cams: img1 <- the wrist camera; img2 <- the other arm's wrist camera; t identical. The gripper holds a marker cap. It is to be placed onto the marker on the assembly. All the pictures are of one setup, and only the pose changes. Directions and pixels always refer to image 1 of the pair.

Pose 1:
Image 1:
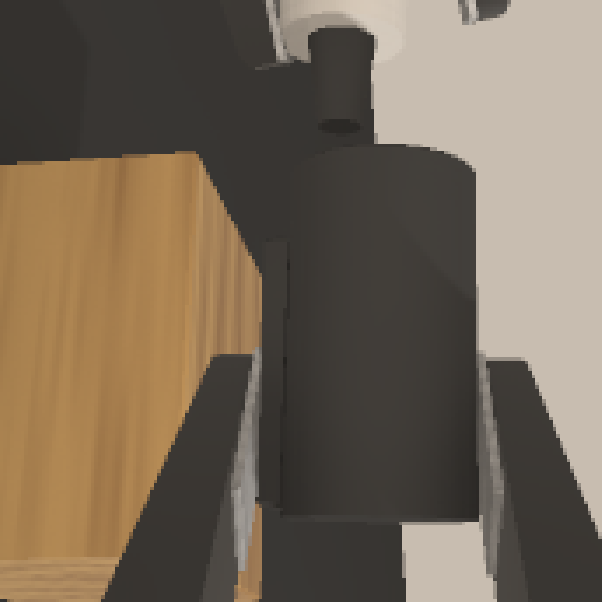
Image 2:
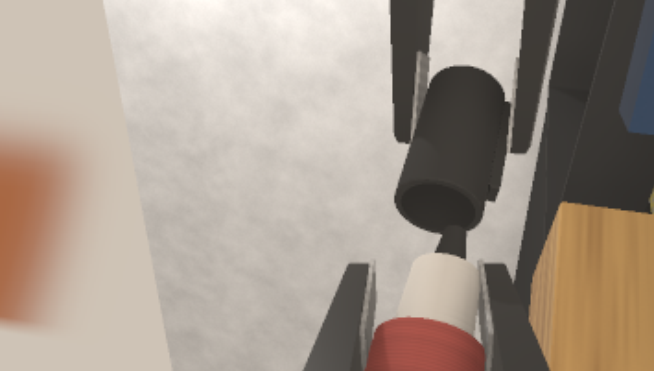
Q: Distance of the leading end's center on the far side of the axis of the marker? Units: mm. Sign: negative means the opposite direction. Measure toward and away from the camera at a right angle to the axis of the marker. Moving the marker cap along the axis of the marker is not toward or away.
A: 0
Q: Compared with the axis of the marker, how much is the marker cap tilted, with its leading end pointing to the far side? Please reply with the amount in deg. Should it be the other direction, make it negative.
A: 0
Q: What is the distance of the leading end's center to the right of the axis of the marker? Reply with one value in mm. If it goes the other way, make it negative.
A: 5
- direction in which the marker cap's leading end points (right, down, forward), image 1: [0.02, -0.96, 0.27]

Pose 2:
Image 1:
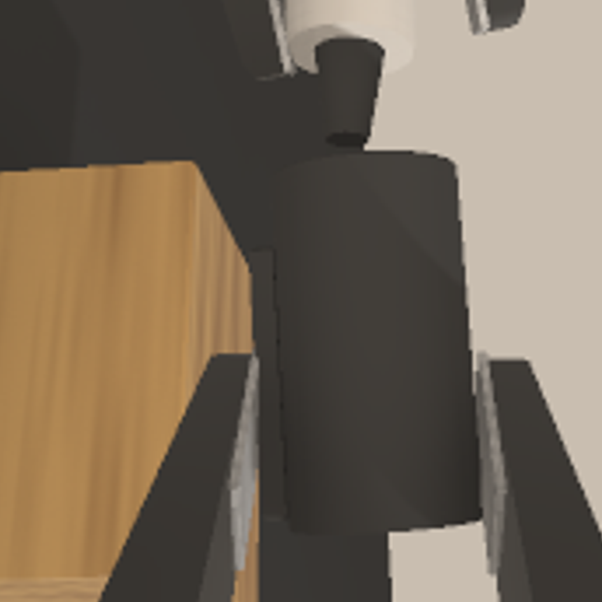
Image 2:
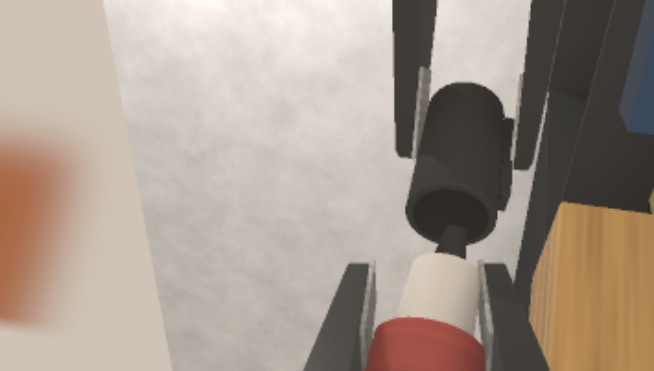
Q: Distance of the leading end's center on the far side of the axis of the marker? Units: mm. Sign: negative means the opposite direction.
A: 0
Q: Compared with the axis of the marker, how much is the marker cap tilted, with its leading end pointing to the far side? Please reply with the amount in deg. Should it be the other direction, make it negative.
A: -6
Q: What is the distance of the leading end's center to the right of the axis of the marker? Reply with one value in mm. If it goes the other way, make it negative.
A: 2
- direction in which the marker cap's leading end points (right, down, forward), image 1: [-0.07, -0.99, 0.16]

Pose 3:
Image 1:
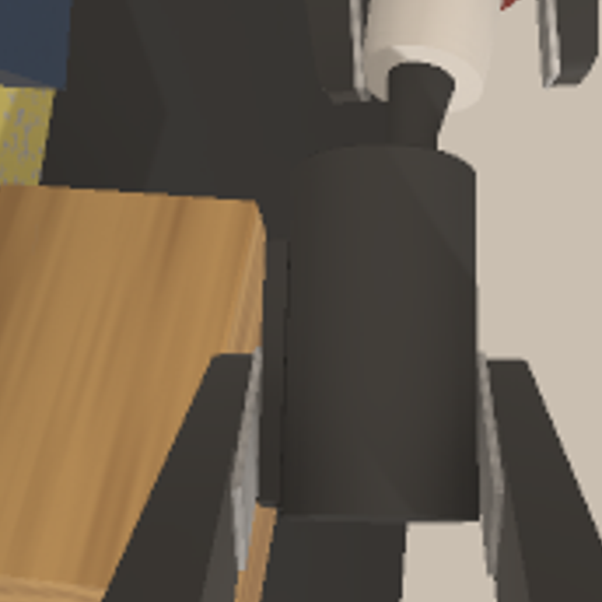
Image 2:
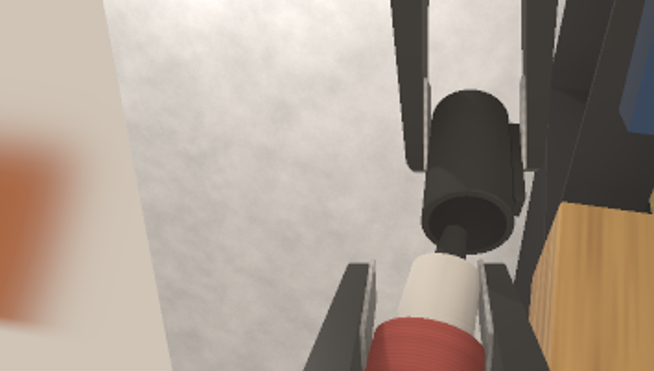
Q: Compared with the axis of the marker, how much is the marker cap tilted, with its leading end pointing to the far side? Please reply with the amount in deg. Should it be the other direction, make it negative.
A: -8
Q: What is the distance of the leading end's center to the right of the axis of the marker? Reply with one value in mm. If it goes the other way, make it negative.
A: -2
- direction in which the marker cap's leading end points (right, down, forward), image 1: [0.02, -0.96, 0.27]

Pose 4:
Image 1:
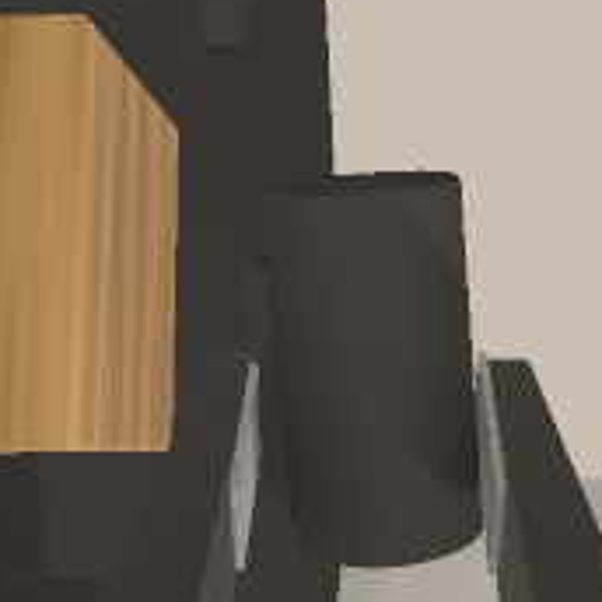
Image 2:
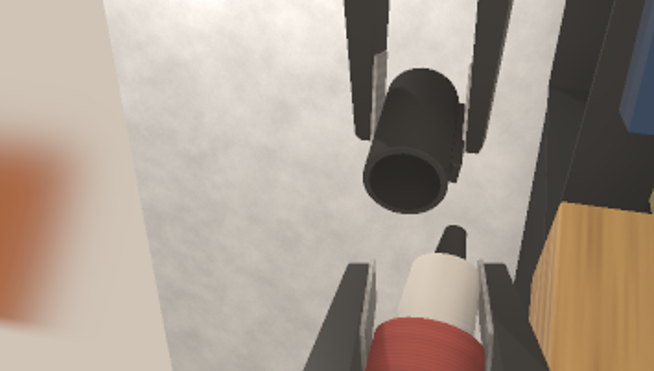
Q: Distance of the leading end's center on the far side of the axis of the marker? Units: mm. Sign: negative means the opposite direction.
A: 1
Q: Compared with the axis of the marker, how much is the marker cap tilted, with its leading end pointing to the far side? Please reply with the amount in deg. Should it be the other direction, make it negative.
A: -11
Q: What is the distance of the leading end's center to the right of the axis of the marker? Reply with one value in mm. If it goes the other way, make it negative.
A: 14
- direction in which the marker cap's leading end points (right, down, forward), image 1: [-0.08, -0.99, -0.15]

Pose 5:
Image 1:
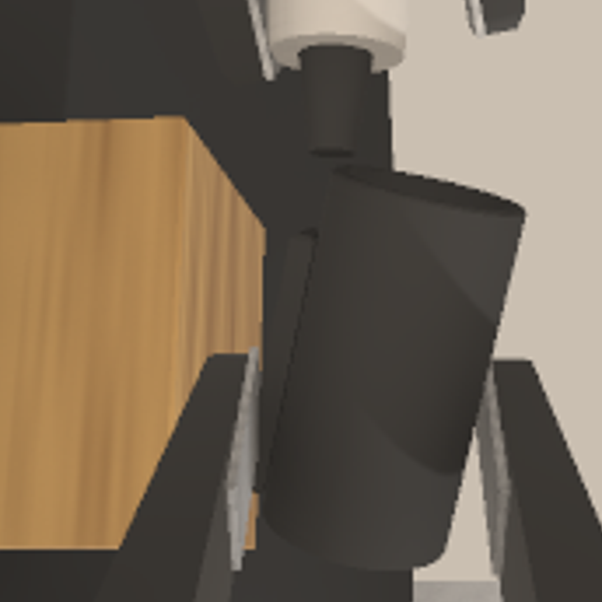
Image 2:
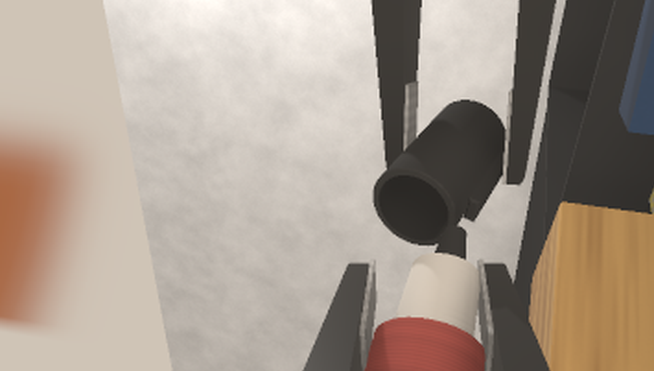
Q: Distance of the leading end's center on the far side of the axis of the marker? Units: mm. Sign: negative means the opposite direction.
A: -1
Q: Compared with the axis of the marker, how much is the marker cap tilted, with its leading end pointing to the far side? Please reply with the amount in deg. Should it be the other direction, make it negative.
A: -18
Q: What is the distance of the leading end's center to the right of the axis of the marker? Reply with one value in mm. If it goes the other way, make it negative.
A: 9
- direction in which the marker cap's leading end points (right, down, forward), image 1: [0.21, -0.96, -0.18]

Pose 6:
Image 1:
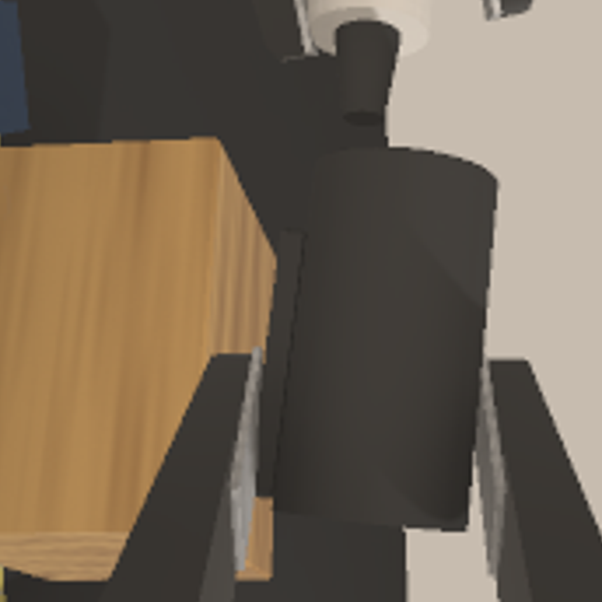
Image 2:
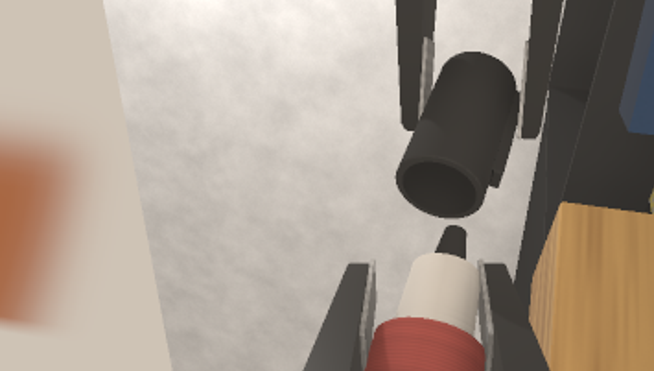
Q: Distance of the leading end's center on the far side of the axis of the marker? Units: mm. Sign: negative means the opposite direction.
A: -4
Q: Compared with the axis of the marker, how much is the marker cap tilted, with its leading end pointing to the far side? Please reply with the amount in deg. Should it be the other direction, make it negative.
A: -2
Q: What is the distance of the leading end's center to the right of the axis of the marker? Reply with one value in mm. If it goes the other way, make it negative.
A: 5
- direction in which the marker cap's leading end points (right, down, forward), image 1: [0.11, -0.97, 0.21]
